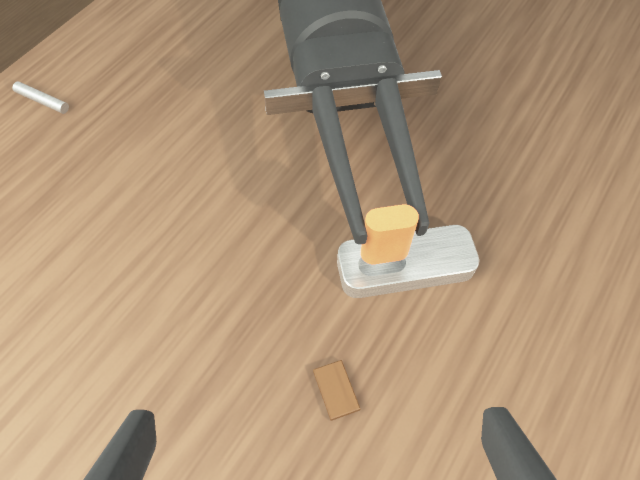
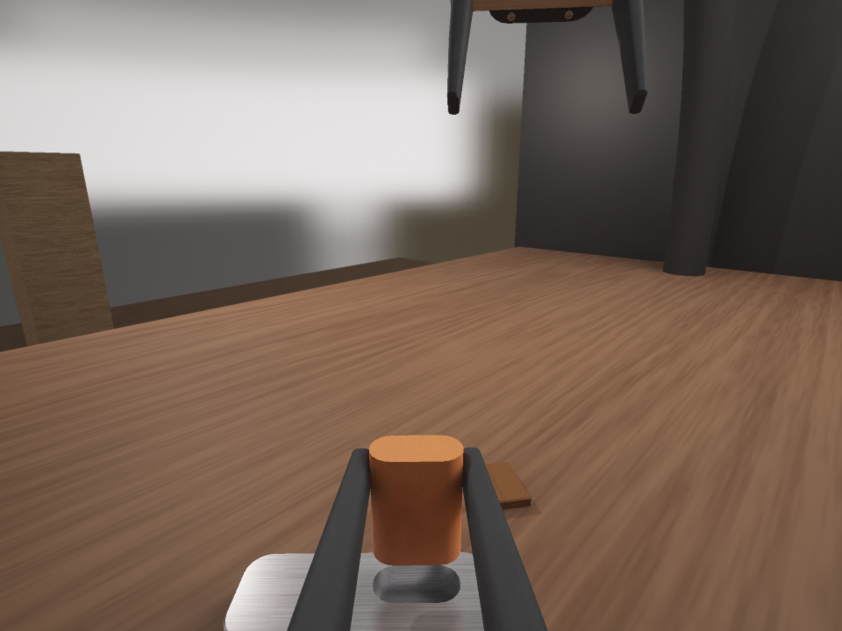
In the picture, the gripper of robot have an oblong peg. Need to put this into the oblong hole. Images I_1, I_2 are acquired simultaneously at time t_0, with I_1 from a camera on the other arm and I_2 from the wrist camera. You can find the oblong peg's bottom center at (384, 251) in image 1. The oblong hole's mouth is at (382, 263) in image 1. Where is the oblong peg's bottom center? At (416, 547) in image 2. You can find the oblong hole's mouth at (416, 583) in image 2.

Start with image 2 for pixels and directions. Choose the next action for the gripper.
It's lined up and straight, so slide it straight in.
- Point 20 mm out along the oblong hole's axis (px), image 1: (385, 246)
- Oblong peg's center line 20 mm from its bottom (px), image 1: (388, 233)
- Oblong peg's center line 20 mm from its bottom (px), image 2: (416, 493)
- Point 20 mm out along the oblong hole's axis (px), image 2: (416, 531)
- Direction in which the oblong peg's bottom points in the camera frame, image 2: [0.00, 0.96, 0.28]
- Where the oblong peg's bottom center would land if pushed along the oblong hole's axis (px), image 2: (416, 583)
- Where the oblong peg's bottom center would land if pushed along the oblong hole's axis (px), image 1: (382, 263)
